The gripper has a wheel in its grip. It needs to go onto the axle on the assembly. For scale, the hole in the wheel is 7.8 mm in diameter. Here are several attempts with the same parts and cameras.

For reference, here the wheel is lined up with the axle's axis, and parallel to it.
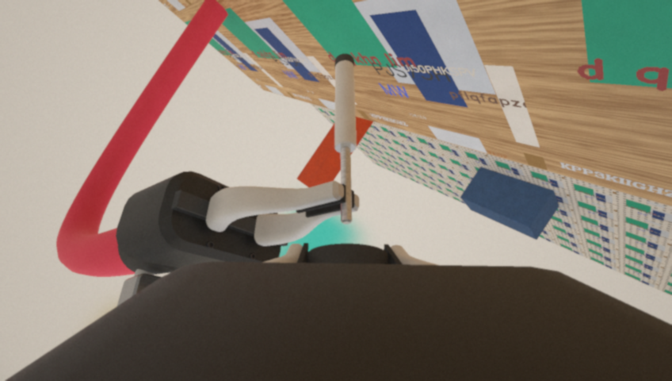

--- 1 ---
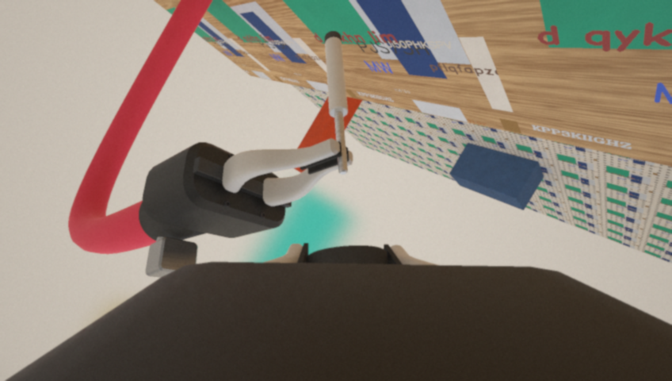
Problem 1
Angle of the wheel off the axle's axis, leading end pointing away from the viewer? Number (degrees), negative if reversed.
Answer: 1

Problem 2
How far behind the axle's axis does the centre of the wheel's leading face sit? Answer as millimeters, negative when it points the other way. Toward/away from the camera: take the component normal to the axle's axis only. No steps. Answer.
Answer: -20

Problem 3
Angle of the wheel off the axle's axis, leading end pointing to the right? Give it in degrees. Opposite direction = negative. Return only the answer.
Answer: -1
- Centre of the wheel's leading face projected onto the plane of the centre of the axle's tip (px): (338, 157)
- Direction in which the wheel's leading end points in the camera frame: [-0.06, -0.91, 0.41]
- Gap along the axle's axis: 53 mm

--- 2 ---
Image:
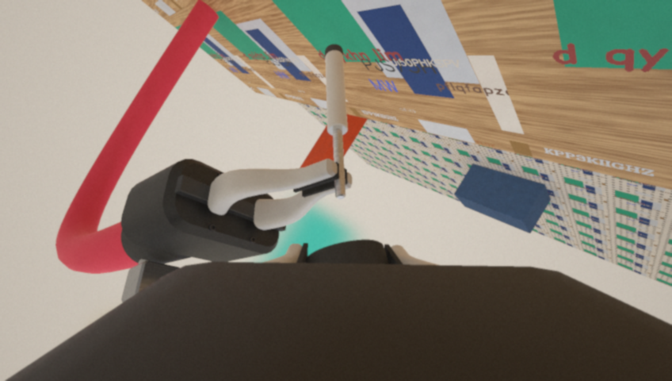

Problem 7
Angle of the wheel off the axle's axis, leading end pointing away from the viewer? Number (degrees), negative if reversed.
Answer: 1

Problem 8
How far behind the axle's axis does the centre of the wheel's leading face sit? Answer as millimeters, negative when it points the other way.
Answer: -4

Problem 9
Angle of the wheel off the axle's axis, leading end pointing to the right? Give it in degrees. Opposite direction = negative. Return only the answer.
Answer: -9
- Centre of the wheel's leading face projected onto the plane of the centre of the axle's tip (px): (341, 194)
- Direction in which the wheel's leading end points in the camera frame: [-0.18, -0.87, 0.45]
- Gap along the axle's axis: 31 mm
